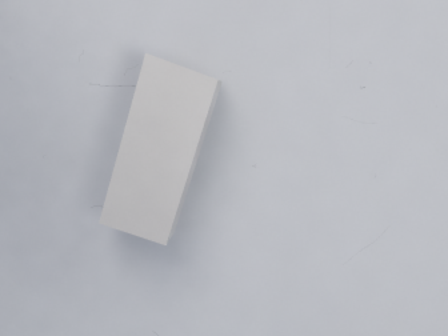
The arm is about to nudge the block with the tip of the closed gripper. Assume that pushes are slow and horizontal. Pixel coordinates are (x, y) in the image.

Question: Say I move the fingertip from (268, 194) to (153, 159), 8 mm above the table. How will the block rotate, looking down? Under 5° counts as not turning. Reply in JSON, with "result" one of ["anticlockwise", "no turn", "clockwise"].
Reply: {"result": "clockwise"}
